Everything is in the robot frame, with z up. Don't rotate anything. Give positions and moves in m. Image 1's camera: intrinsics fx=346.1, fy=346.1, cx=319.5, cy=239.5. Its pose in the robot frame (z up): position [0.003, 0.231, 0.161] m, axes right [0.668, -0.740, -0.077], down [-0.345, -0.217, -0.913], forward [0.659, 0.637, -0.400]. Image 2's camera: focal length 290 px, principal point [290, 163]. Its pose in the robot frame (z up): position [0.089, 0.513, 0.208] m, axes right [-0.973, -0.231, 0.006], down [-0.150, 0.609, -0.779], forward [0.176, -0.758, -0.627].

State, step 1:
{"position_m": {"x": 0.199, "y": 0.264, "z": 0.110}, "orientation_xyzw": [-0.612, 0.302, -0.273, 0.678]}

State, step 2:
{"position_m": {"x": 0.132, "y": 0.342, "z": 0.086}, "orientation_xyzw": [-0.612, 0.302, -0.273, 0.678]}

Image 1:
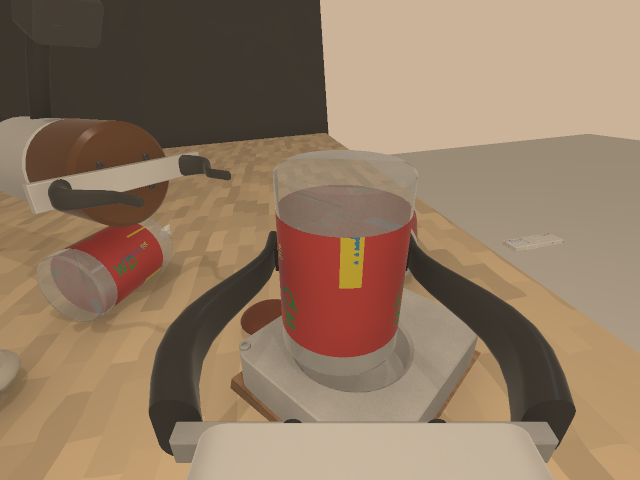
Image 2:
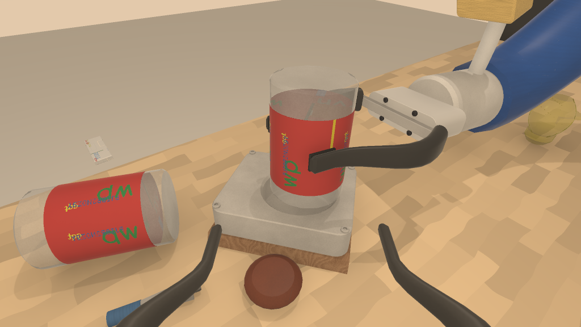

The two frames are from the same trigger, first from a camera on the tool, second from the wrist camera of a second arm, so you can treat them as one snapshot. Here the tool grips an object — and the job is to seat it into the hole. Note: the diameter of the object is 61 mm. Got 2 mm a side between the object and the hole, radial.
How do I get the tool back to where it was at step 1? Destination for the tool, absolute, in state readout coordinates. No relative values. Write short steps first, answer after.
Now at {"x": 0.132, "y": 0.342, "z": 0.086}
Move by {"x": 0.067, "y": -0.078, "z": 0.024}
x: 0.132 + 0.067 = 0.199
y: 0.342 - 0.078 = 0.264
z: 0.086 + 0.024 = 0.110
Answer: {"x": 0.199, "y": 0.264, "z": 0.110}

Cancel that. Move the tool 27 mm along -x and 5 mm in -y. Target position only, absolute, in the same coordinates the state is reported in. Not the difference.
{"x": 0.105, "y": 0.337, "z": 0.086}
